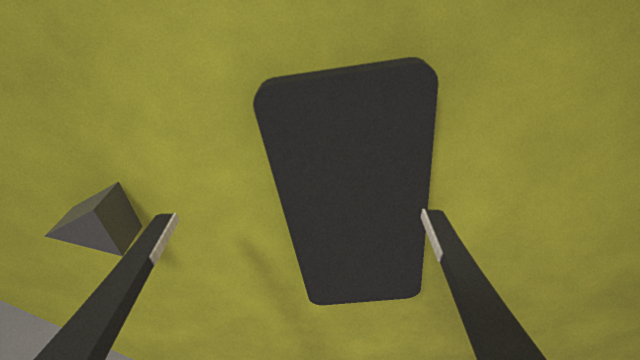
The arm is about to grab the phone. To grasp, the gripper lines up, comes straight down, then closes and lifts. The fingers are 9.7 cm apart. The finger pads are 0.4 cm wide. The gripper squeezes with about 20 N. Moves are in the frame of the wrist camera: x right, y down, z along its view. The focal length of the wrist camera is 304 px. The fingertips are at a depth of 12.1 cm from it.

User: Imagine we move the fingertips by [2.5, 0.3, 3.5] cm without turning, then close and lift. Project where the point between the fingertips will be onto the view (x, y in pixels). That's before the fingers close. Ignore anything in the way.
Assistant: [353, 213]

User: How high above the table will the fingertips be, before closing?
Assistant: 0.3 cm

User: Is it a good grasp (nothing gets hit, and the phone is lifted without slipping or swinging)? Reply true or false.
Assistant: true

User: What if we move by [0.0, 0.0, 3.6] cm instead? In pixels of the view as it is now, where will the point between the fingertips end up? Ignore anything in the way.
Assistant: [303, 206]
